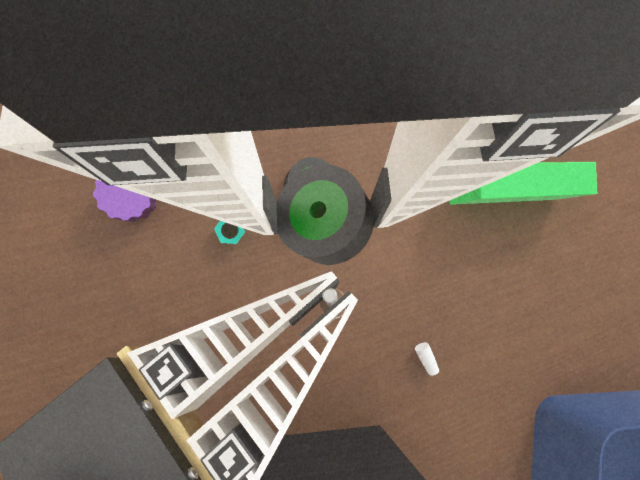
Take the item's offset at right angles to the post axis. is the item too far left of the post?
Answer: no

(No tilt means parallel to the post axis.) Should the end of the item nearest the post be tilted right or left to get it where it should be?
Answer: left

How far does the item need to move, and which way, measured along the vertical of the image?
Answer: 32.8 mm toward the bottom
